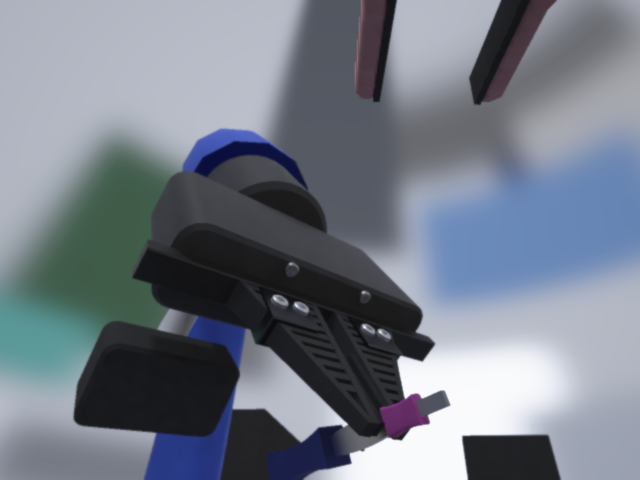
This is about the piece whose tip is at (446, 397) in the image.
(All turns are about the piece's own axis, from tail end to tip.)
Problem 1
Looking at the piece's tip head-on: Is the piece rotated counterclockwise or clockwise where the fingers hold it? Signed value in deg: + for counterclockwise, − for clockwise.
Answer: +11
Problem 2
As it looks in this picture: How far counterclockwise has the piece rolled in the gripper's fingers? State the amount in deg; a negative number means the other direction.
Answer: +11
